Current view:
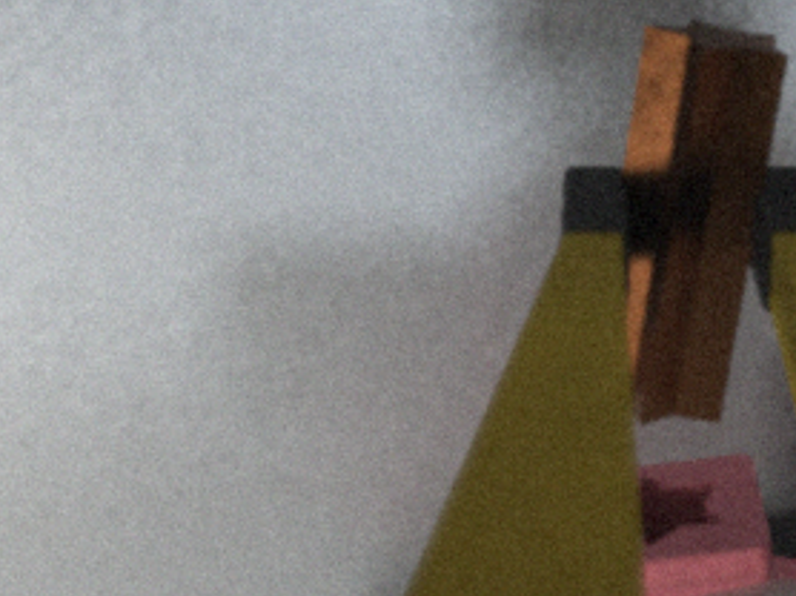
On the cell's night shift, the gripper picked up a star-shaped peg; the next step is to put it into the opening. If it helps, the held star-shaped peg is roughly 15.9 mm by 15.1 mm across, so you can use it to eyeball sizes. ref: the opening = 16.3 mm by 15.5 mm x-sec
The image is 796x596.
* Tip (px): [659, 397]
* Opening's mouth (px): [666, 507]
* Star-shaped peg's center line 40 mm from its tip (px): [716, 67]
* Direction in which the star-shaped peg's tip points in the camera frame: [-0.14, 0.94, 0.32]
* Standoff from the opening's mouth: 15.9 mm
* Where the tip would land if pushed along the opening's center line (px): [674, 514]
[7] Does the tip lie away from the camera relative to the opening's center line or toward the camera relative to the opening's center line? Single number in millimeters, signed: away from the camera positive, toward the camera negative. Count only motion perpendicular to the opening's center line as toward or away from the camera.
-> -1.7
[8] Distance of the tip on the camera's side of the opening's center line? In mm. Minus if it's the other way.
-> 1.7
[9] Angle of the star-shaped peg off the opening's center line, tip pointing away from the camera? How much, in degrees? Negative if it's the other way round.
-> -1
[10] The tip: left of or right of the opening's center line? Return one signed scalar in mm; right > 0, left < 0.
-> 0.9
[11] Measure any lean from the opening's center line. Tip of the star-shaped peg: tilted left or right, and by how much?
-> Left by 16°
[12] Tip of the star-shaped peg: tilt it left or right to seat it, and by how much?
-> Right by 16°
